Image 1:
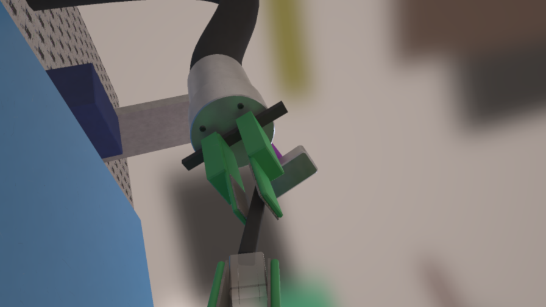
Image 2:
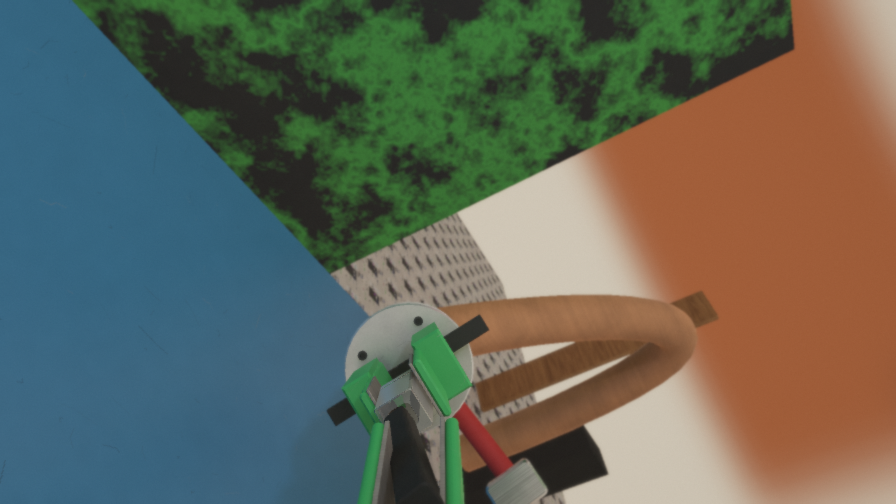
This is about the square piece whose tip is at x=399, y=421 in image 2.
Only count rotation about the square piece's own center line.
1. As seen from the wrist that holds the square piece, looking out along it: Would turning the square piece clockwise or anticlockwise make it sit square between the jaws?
clockwise
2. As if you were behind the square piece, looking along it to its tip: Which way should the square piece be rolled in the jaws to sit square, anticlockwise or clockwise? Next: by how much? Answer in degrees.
clockwise, 32 degrees
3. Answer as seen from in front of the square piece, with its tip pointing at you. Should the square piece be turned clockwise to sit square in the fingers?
no
